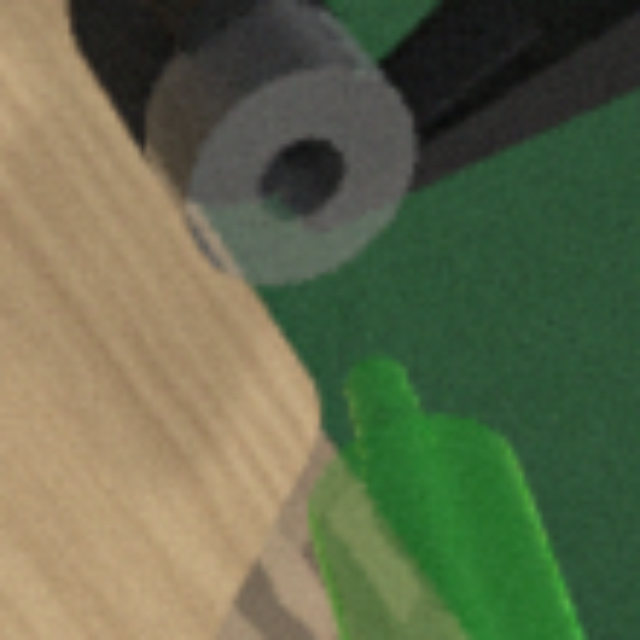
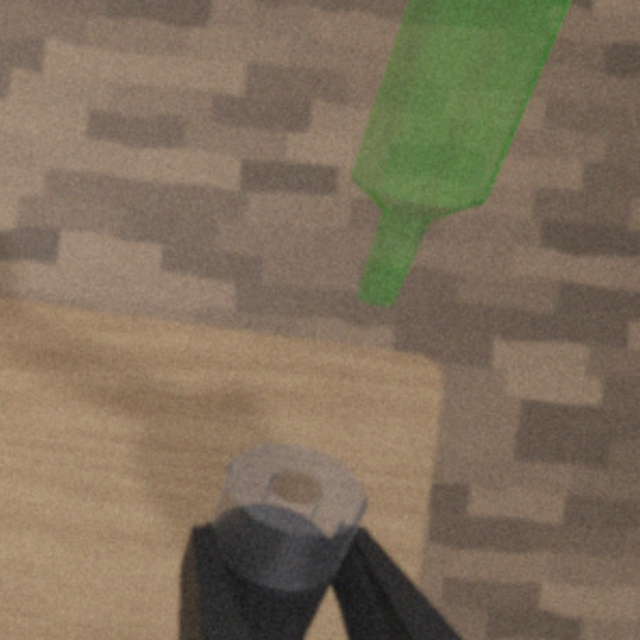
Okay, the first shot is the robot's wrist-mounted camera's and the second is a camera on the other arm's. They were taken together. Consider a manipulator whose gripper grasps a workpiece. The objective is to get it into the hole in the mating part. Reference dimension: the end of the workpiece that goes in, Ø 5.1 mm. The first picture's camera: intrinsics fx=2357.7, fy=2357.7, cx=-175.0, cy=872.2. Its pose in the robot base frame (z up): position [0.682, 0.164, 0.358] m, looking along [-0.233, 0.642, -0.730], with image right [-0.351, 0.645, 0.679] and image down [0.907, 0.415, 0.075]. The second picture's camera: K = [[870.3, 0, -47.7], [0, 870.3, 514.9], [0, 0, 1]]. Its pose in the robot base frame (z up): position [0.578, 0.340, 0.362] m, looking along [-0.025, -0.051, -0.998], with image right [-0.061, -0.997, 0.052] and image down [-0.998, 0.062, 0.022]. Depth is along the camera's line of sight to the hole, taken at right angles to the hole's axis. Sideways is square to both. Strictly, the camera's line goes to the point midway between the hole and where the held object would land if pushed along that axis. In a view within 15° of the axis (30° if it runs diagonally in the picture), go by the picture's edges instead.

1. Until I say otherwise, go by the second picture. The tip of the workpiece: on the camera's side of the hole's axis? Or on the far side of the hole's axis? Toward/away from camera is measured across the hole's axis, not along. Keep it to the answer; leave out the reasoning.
Far side
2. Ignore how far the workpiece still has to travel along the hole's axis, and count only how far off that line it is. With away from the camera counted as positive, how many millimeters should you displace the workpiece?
-5 mm
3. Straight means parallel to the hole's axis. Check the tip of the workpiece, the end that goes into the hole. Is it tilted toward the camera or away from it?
Toward the camera
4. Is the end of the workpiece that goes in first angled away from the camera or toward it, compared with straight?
toward
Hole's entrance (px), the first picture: (301, 179)
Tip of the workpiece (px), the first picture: (374, 381)
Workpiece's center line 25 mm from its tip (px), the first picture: (451, 617)
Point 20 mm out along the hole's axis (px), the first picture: (396, 316)
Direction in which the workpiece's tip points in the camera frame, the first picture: [-0.04, -0.74, 0.67]
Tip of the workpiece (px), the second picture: (374, 299)
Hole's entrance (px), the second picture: (295, 487)
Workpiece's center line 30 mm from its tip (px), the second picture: (481, 15)
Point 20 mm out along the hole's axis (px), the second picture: (340, 369)
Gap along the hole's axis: 28 mm
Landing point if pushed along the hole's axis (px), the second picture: (308, 469)
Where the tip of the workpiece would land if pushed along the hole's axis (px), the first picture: (245, 185)
